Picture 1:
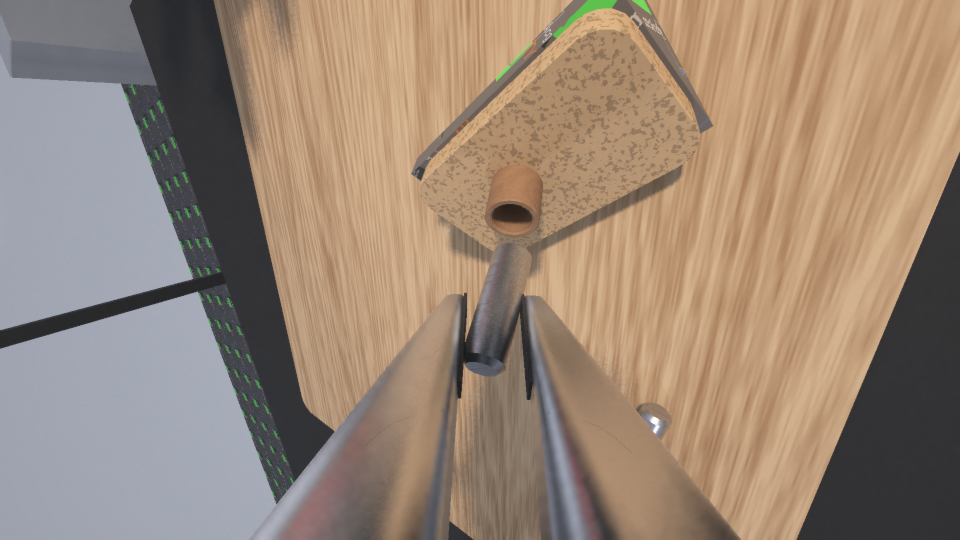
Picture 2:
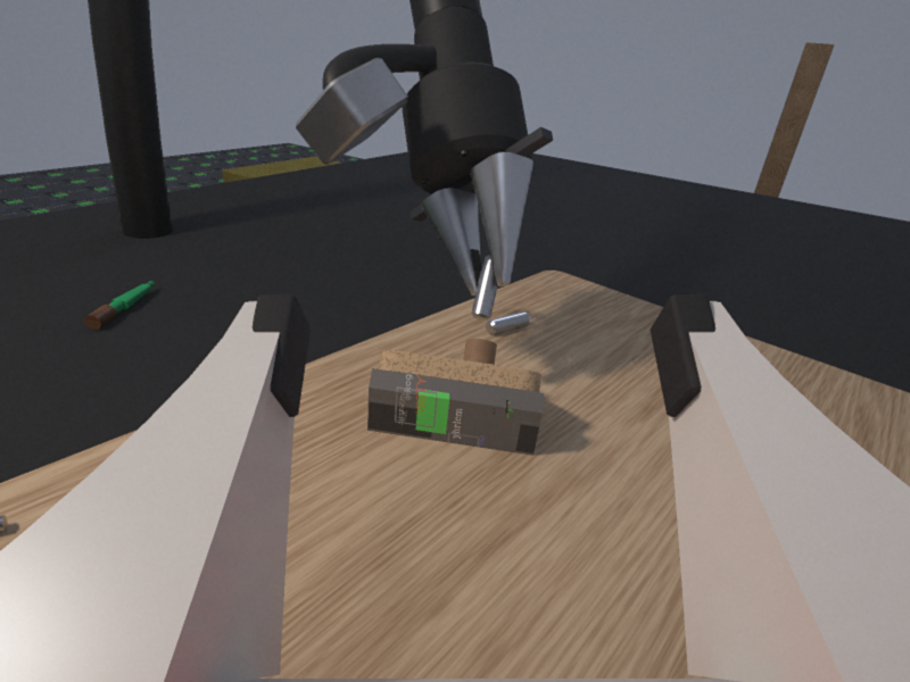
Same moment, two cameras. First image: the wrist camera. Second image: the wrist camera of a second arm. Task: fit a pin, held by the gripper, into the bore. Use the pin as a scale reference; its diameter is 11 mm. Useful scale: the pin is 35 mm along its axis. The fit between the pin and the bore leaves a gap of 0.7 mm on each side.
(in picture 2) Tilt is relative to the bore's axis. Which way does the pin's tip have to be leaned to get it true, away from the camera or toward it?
Toward

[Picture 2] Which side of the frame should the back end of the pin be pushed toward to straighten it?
Left

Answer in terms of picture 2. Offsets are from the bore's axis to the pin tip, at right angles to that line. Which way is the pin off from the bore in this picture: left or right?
left

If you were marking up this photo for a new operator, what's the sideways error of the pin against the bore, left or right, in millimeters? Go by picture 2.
Left, 2.5 mm
